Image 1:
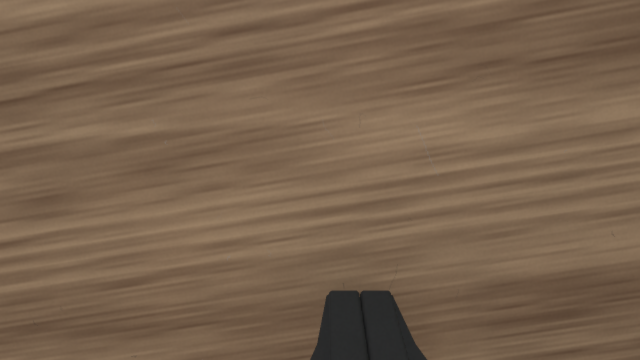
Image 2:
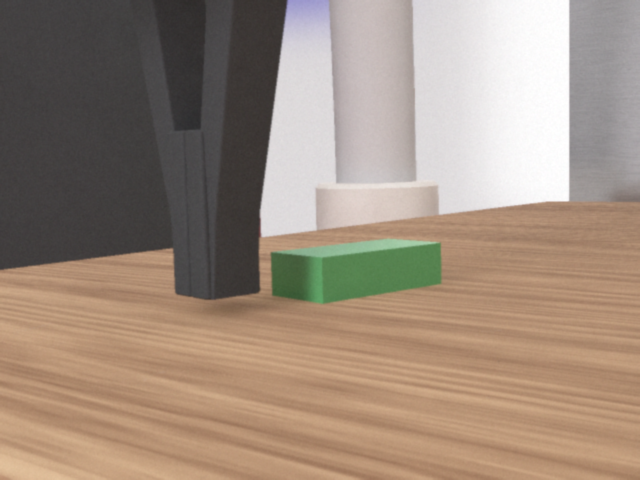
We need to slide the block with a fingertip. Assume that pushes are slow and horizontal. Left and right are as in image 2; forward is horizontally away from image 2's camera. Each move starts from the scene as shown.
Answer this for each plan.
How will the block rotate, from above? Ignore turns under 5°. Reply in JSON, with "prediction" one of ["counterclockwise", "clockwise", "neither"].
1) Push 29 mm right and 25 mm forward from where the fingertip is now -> {"prediction": "neither"}
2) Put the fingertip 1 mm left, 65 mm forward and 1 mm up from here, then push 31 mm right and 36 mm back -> {"prediction": "counterclockwise"}
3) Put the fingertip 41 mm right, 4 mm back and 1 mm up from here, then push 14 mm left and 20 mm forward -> {"prediction": "clockwise"}
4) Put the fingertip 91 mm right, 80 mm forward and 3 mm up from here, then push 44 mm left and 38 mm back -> {"prediction": "neither"}
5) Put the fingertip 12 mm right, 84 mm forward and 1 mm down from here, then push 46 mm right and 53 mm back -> {"prediction": "clockwise"}
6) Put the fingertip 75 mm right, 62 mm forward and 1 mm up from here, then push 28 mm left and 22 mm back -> {"prediction": "neither"}
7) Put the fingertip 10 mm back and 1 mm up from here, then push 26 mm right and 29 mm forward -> {"prediction": "neither"}
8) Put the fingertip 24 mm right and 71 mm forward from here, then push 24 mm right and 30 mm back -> {"prediction": "clockwise"}
